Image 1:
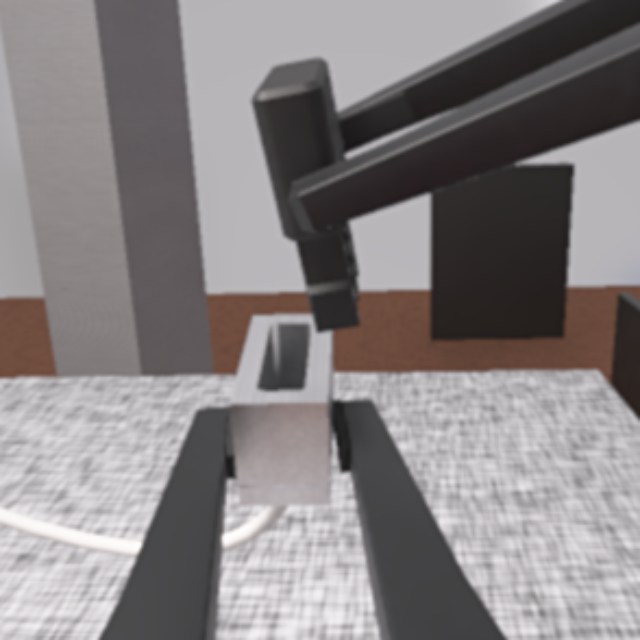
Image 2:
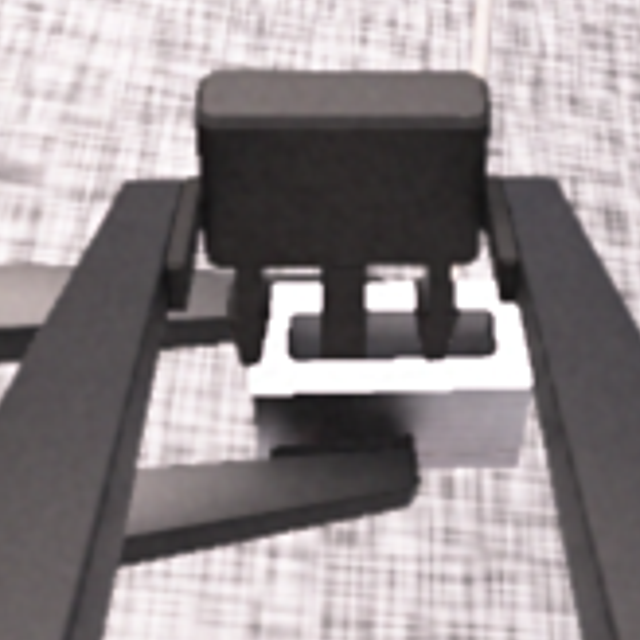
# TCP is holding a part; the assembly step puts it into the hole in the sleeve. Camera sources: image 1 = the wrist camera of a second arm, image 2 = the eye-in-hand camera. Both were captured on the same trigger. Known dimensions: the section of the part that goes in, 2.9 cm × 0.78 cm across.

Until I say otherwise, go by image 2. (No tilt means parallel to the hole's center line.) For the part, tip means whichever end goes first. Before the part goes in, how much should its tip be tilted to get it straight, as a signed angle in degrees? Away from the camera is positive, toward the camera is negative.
+10°
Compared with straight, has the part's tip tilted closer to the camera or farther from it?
Closer to the camera.
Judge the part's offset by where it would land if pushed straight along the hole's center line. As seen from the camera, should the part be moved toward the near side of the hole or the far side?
far
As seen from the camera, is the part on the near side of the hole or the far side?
near
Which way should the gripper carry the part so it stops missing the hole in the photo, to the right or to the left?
It should carry it to the right.
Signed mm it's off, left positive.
6.6 mm
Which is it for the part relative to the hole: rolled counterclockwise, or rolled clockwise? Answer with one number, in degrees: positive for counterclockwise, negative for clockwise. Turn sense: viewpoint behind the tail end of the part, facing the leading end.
0
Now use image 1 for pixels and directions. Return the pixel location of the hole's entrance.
(286, 354)
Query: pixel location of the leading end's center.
(339, 300)
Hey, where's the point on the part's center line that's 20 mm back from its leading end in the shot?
(317, 195)
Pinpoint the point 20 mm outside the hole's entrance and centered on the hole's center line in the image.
(281, 260)
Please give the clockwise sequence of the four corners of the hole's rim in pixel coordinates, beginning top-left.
(270, 323), (312, 322), (305, 391), (255, 391)
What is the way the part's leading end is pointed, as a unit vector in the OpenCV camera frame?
[0.18, 0.86, 0.48]
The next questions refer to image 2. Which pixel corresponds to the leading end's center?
(343, 343)
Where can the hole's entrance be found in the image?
(392, 334)
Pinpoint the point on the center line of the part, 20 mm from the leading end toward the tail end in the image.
(344, 227)
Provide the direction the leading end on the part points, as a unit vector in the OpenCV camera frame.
[-0.08, 0.79, 0.60]
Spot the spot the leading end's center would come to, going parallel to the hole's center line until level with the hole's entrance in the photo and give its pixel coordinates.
(343, 403)
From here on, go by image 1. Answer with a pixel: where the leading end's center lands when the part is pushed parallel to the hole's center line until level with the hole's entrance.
(340, 370)
